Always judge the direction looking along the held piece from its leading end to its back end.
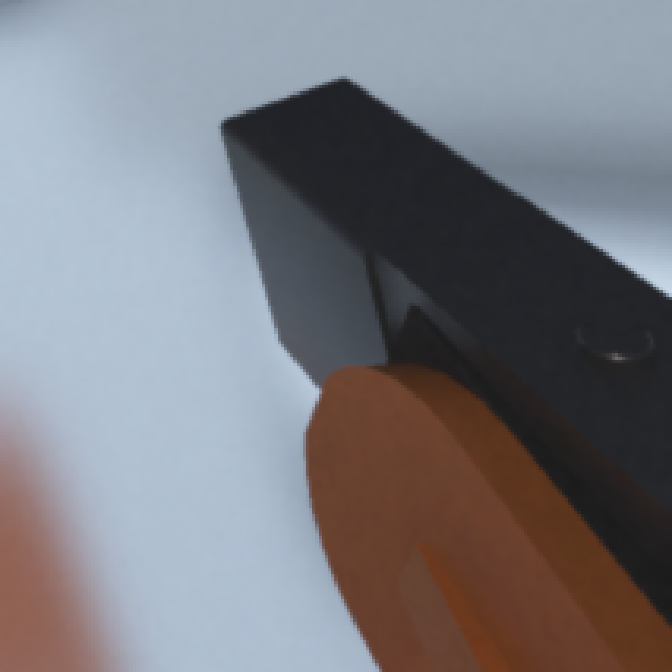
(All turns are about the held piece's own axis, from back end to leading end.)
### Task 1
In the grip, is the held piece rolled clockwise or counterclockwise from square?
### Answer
Clockwise
